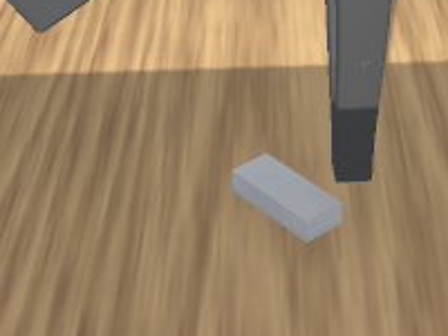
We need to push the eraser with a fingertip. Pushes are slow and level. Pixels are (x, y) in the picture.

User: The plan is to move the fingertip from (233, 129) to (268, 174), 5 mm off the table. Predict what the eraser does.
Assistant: It slides along with almost no turn.
